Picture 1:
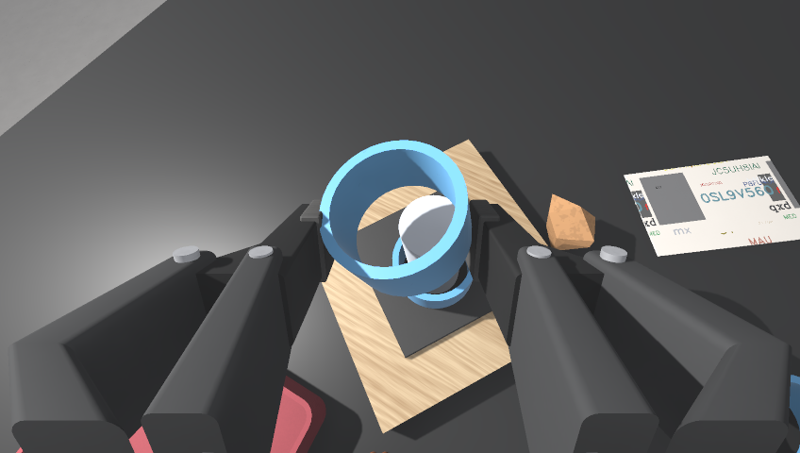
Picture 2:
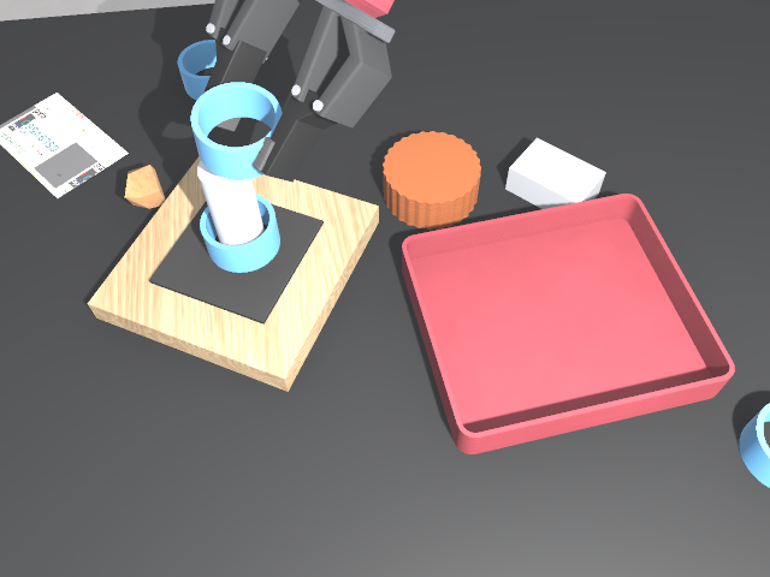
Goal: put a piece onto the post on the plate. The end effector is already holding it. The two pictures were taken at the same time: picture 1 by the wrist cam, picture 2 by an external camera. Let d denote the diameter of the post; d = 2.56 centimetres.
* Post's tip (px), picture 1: (432, 225)
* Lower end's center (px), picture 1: (407, 233)
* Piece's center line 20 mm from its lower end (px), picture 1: (390, 205)
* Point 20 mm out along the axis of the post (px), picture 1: (431, 200)
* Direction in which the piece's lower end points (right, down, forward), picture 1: [0.24, 0.39, 0.89]
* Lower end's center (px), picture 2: (241, 145)
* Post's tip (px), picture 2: (222, 168)
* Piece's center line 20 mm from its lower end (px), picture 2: (237, 118)
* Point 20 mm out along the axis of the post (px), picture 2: (214, 139)
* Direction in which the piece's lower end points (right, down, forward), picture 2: [-0.07, 0.46, 0.89]
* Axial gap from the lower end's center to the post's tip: 0.0158 m
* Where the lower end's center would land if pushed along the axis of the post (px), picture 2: (247, 168)
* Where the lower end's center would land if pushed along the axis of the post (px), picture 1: (411, 249)

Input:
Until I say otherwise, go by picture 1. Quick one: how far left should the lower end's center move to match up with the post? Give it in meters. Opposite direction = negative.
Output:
-0.0090

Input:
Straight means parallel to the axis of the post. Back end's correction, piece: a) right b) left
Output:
a

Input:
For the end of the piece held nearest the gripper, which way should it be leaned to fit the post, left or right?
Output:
right

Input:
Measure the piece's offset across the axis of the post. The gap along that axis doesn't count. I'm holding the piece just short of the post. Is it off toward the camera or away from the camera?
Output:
It's off toward the camera.

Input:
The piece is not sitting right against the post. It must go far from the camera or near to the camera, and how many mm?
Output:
Far from the camera, by 8.3 mm.

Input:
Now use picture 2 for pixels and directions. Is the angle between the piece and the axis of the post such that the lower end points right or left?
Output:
Left
